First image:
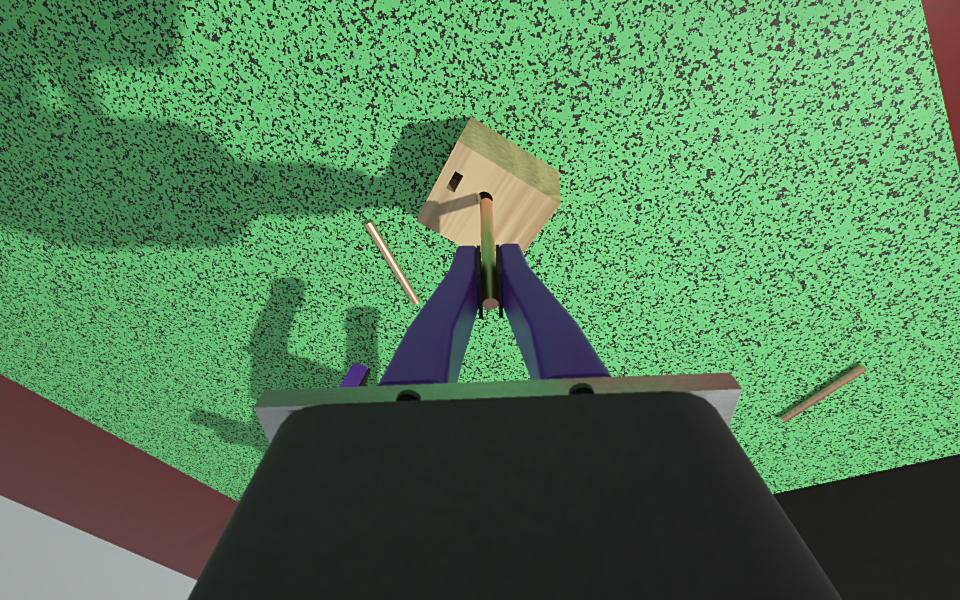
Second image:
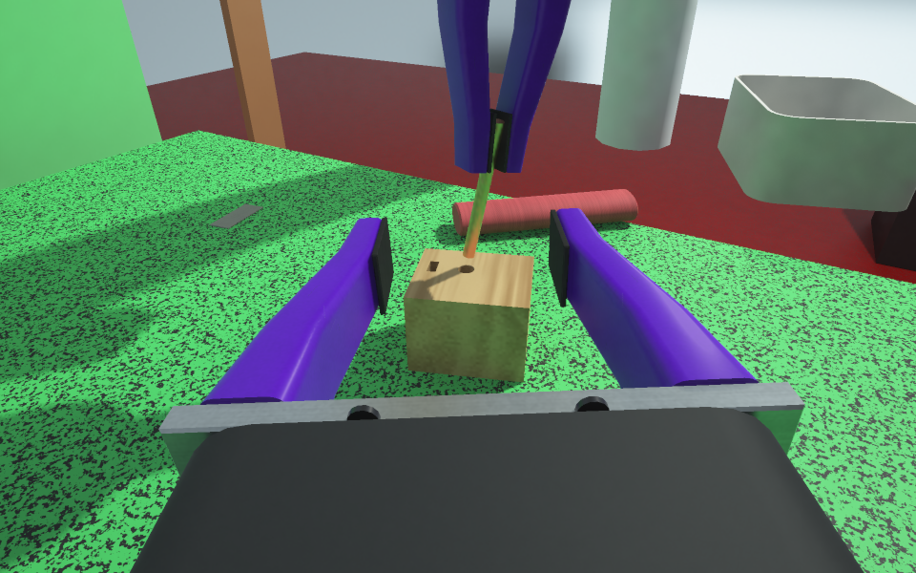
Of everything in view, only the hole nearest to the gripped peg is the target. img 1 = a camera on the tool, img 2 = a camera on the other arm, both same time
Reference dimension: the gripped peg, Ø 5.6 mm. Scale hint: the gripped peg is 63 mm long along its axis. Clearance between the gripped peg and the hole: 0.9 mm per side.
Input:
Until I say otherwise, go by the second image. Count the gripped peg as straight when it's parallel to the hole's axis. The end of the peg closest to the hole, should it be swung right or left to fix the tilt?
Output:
It should be swung right.
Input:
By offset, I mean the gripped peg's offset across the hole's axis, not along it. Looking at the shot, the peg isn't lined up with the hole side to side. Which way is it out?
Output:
Right
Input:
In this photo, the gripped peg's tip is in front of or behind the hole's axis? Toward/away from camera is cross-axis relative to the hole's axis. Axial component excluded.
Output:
behind
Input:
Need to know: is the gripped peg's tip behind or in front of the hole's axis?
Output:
behind
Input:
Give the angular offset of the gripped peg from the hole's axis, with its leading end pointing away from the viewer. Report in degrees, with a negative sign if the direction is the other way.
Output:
4
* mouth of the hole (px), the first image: (484, 199)
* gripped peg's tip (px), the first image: (486, 203)
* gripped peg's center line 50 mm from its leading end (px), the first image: (489, 277)
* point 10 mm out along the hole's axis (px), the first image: (481, 208)
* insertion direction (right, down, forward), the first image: [0.13, -0.60, 0.79]
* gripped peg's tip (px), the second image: (468, 255)
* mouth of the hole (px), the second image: (466, 268)
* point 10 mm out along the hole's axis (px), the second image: (466, 249)
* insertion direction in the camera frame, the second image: [0.00, 0.85, 0.53]
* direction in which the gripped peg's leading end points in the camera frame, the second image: [-0.17, 0.80, 0.58]
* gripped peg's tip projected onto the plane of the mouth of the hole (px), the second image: (468, 267)
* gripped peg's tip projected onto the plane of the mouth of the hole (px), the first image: (487, 197)
